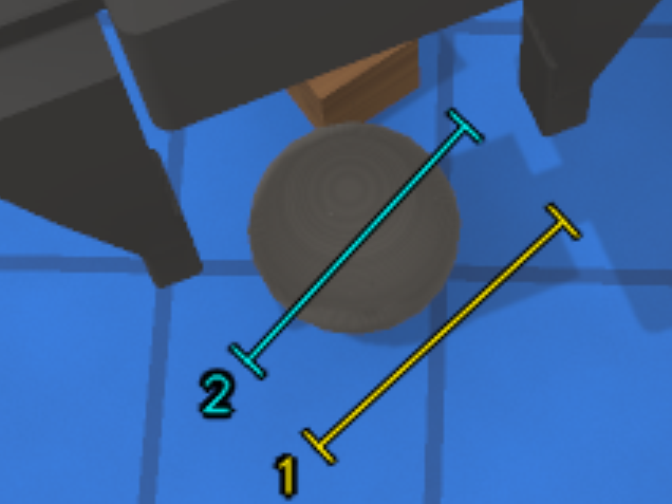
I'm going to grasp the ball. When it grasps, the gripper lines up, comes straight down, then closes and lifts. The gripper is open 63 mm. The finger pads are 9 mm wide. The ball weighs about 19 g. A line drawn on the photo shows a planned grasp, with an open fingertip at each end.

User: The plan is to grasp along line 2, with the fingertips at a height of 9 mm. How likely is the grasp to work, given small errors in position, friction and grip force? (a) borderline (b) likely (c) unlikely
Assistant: b
